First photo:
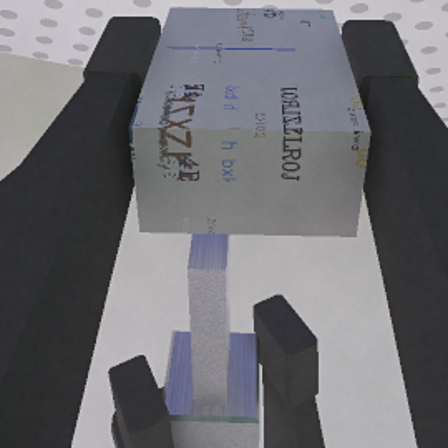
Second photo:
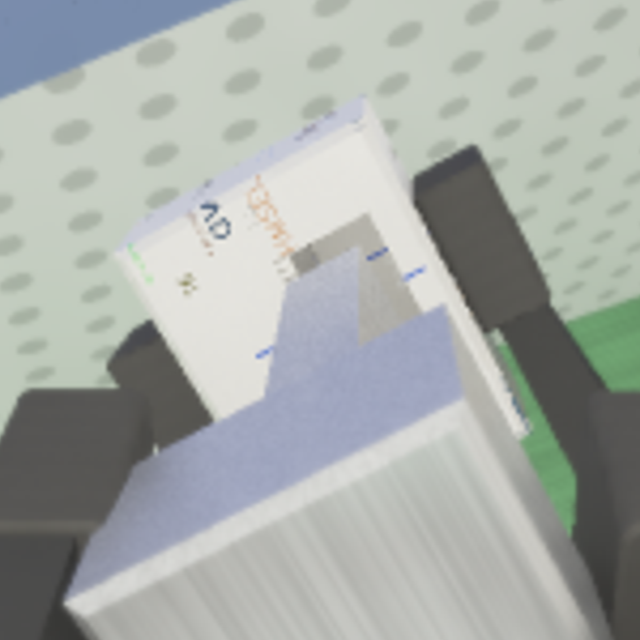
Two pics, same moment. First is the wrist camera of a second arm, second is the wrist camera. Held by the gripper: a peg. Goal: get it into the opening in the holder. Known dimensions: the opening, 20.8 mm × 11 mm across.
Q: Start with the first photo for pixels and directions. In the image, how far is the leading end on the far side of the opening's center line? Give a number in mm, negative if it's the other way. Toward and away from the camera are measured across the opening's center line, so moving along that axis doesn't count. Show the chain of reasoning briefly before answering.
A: The first photo: leading end at (210, 237), opening at (214, 147)
The second photo: leading end at (365, 341), opening at (368, 307)
Let g be the gap along the axis, d the offset away from the first photo's camera, and s the offset to the right in the first photo
s ≈ -1.3 mm
In the first photo it looks 20.6 mm out along the axis: 0.8 g - 0.6 d = 20.6
In the second photo it looks 3.4 mm out along the axis: 0.26 g - 0.89 d + 0.39 s = 3.4
Solving: g = 28.8 mm, d = 4.0 mm
Answer: 4.0
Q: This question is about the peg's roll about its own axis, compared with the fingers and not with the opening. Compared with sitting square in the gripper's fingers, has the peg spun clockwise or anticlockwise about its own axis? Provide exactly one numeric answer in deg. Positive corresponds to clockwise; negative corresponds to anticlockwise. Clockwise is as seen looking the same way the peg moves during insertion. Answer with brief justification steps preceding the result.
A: Across its leading end, its midline runs from (191, 237) to (228, 238)
Square in the fingers, that would run from (193, 244) to (226, 231)
So it's rolled about 29° anticlockwise
Answer: -29
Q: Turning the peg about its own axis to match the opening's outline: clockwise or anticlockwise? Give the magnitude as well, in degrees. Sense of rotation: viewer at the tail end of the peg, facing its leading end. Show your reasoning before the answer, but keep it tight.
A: Across its leading end, its midline runs from (191, 237) to (228, 238)
Matched to the opening, that would run from (191, 237) to (228, 238)
So it's rolled about 0°
Answer: 0 degrees
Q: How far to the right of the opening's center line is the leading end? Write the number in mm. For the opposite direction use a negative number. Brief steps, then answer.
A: Leading end at (210, 237), opening at (214, 147)
Gap along the axis ≈ 28.6 mm
Pushed straight in, it lands at (207, 136)
Its miss has a component of 6.5 px to the left
Scale that way ≈ 4.92 px/mm
Offset = 6.5 / 4.92 = 1.3 mm
Answer: -1.3
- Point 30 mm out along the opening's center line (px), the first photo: (216, 255)
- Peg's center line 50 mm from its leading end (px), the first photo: (212, 373)
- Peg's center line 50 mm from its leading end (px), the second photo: (367, 539)
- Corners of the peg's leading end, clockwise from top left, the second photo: (285, 284), (359, 244), (442, 396), (371, 432)
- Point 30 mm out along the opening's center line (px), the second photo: (369, 383)
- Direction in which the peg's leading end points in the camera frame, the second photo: [0.00, -0.38, 0.93]
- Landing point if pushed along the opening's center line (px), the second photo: (365, 274)
